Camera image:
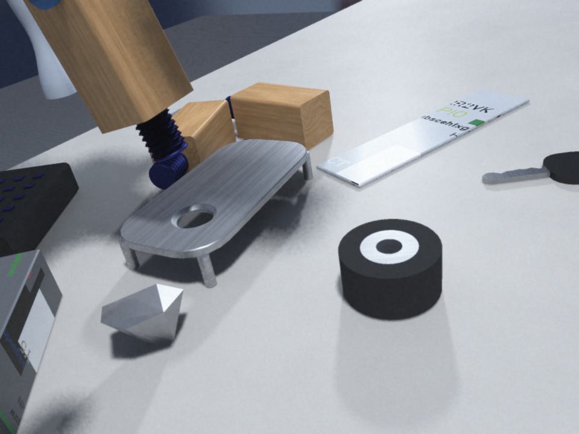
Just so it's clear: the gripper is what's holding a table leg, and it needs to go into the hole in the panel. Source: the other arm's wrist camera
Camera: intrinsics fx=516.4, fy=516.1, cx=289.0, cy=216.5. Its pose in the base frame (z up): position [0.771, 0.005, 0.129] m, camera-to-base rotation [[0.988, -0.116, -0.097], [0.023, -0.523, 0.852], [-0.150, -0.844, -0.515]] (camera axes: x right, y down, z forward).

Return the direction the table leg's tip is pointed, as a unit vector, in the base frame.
[0.25, -0.07, -0.97]
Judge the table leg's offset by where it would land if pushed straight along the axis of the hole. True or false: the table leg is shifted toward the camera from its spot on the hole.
False
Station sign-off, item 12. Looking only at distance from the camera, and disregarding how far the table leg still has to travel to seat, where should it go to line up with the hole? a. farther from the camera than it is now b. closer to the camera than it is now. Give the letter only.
b
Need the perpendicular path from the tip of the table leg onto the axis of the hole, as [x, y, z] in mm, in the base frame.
[2.6, -1.9, 0.0]
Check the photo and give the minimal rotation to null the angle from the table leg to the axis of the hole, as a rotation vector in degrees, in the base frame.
[4, 14, 0]
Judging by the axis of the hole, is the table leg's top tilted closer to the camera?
no
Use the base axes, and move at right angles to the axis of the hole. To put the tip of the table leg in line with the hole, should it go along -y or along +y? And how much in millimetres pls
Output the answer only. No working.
-y, 1.9 mm
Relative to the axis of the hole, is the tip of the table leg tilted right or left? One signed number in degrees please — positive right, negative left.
12
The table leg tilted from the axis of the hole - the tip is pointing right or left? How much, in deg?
right, 12 degrees
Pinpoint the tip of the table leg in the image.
[171, 153]
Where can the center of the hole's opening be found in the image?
[194, 215]
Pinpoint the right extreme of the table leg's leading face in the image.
[187, 145]
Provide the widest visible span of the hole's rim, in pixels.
38 px
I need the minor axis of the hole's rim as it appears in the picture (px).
18 px
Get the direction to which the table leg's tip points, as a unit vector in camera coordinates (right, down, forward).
[0.39, 0.82, 0.41]
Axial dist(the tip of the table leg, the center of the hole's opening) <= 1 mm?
no
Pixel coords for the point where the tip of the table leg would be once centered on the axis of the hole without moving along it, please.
[176, 154]
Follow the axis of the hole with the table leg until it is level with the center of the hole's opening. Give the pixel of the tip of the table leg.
[189, 214]
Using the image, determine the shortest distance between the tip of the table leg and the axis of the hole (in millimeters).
3.2 mm
